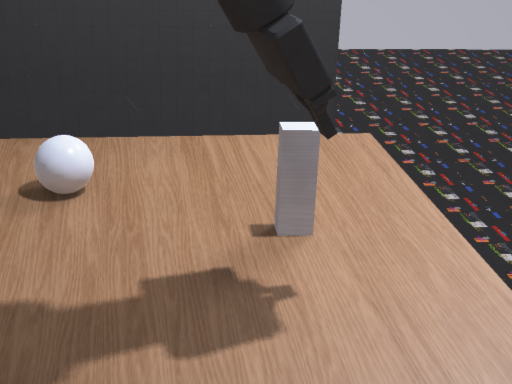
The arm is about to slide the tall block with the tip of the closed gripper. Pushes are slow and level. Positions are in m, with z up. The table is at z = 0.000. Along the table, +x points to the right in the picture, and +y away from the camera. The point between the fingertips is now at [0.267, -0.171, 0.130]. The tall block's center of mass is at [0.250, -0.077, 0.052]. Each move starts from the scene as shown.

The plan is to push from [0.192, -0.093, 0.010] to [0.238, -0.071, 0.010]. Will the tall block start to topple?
No

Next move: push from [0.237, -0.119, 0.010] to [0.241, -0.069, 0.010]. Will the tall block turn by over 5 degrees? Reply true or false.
true

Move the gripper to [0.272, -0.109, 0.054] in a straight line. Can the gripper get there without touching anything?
No
